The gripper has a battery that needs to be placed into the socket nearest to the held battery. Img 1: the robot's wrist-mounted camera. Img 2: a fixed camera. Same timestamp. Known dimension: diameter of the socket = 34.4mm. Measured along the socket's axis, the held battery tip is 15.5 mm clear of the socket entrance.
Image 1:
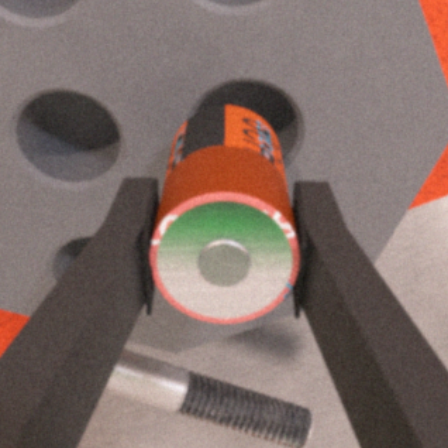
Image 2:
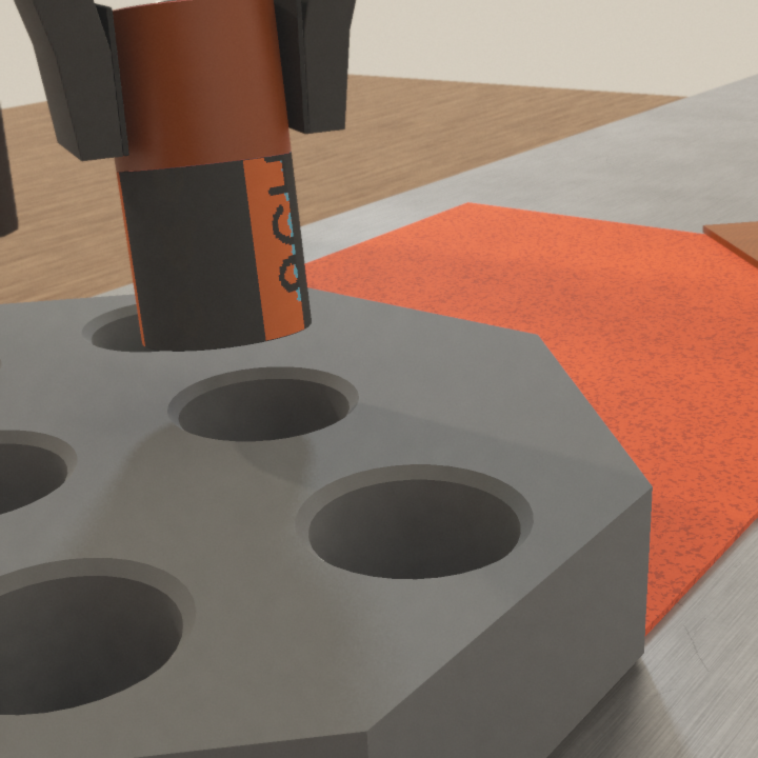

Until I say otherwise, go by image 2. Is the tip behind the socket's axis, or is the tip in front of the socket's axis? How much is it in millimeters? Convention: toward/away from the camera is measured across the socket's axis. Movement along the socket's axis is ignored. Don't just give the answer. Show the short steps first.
Image 2: tip at [227, 333], socket at [263, 401]
Image 1: tip at [225, 157], socket at [245, 133]
Let g be the gap along the axis, d the offset away from image 2's camera, and s the offset to the right in image 2
s ≈ -5.8 mm
In image 2 it looks 13.7 mm out along the axis: 0.92 g + 0.38 d + 0.01 s = 13.7
In image 1 it looks 7.1 mm out along the axis: 0.49 g - 0.82 d + 0.31 s = 7.1
Solving: g = 15.6 mm, d = -1.5 mm
Final answer: 1.5 mm in front

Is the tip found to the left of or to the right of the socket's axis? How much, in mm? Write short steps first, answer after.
Tip at [227, 333], socket at [263, 401]
Gap along the axis ≈ 15.5 mm
Pushed straight in, it lands at [234, 406]
Its miss has a component of 29.4 px to the left
Scale that way ≈ 5.02 px/mm
Offset = 29.4 / 5.02 = 5.9 mm
Final answer: 5.9 mm left

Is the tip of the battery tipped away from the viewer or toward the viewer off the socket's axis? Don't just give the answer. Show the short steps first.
If it were straight, the battery would be seen about 71° from end-on
It's seen about 80° from end-on
Its back end leans 80 - 71 = 9° away from the viewer, so its tip points toward the viewer
Final answer: toward
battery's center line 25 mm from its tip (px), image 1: [225, 192]
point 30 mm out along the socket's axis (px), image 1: [246, 185]
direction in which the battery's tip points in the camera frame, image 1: [0.03, -0.41, 0.91]
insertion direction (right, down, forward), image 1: [0.03, -0.55, 0.83]
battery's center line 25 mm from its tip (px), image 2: [210, 204]
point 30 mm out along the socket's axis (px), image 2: [251, 257]
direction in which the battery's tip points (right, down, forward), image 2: [0.10, 0.97, 0.22]
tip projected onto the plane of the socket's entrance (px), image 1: [226, 132]

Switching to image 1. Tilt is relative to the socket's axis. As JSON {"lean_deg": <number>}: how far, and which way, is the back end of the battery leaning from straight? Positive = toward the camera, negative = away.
{"lean_deg": 10}

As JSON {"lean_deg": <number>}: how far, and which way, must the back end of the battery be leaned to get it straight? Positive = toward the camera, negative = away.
{"lean_deg": -10}
